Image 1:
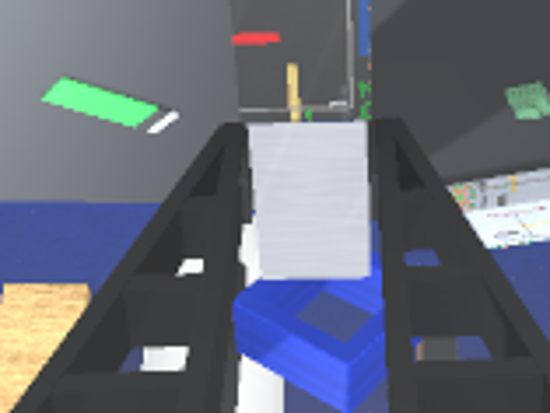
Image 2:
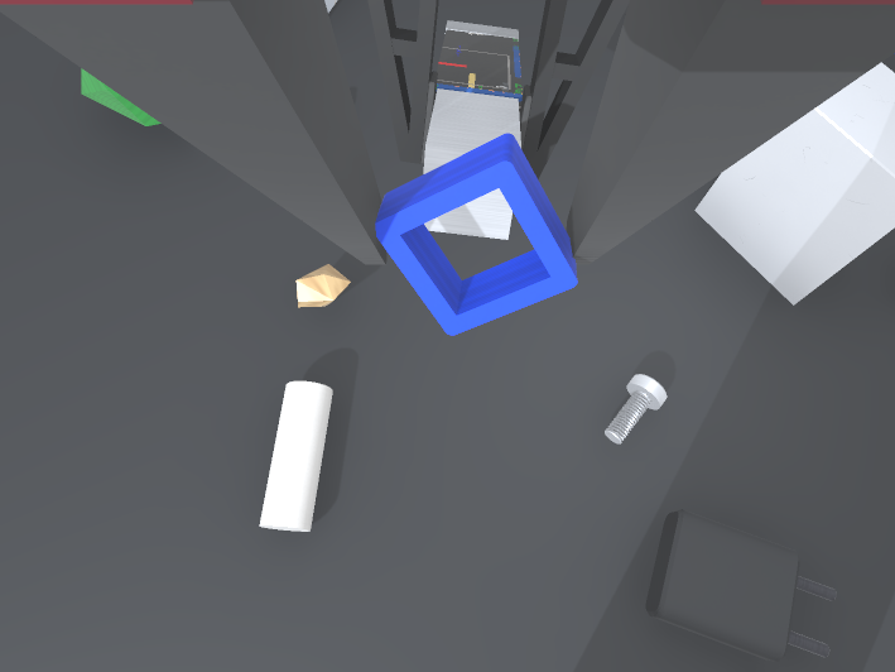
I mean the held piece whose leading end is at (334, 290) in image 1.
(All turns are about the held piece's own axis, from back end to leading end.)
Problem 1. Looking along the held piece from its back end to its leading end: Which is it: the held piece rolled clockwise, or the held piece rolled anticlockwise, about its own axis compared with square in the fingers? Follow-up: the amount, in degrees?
anticlockwise, 29.3°
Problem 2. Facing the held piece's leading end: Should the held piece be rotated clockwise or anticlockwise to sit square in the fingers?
anticlockwise
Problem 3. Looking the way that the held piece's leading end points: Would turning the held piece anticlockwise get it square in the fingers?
no
